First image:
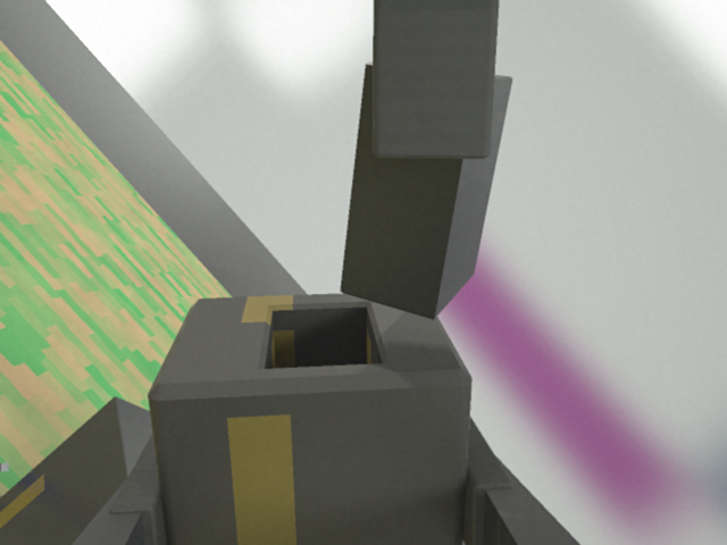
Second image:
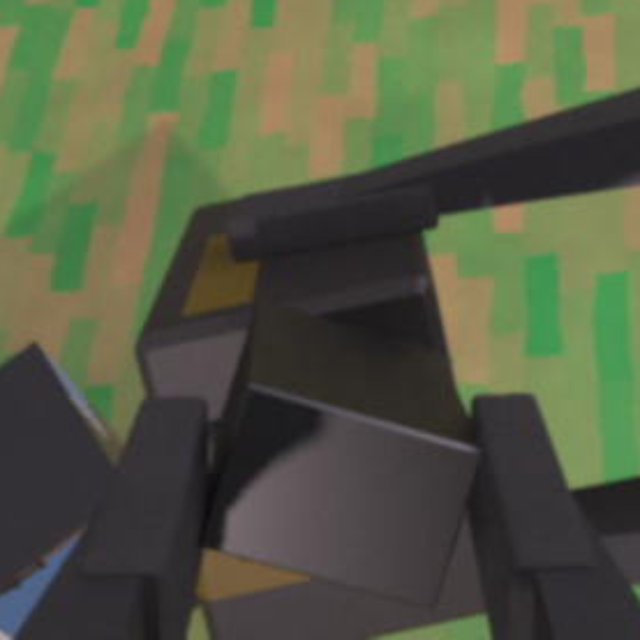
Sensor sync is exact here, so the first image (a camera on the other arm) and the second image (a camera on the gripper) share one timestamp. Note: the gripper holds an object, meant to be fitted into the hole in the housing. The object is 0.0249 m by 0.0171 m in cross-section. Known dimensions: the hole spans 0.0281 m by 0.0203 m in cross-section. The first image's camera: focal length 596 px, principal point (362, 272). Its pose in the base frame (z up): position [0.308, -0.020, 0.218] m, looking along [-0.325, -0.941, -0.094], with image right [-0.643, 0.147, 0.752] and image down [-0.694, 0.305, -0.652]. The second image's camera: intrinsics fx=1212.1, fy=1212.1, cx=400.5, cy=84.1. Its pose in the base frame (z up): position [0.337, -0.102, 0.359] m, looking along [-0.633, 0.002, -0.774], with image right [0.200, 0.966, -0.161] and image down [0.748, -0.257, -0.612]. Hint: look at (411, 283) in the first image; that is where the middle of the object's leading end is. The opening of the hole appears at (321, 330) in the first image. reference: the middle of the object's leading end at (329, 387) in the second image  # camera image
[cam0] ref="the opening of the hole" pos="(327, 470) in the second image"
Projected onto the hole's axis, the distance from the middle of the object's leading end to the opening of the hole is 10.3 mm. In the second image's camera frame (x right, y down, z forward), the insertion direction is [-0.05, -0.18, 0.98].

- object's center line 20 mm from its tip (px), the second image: (335, 439)
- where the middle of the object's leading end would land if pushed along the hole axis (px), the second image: (330, 356)
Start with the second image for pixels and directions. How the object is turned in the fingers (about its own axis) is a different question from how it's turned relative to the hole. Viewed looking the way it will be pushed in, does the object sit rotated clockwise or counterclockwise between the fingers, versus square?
clockwise
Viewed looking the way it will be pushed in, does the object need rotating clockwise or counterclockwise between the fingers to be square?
counterclockwise
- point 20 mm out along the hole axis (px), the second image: (325, 548)
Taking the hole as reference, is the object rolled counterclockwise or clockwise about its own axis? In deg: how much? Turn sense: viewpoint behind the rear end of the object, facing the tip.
30° clockwise
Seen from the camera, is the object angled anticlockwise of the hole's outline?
No
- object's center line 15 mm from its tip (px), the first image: (424, 204)
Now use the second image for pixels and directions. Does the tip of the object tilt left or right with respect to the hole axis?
left
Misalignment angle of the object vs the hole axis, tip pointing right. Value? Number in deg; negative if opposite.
-2
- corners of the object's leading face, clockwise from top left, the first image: (339, 293), (393, 255), (473, 276), (434, 321)
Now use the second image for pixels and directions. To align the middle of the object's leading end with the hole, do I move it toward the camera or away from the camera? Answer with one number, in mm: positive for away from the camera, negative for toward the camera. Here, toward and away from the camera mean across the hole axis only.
17.1
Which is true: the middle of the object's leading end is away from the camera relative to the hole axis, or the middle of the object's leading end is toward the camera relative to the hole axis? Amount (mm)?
17.1 mm toward
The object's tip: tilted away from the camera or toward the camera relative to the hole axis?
away
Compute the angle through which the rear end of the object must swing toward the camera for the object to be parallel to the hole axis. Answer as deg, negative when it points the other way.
-7
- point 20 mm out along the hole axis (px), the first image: (318, 229)
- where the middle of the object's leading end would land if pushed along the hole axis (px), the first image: (410, 335)
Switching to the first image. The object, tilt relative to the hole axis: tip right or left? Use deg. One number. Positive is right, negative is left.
-7
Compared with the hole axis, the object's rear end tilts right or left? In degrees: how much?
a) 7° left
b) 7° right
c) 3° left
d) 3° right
b
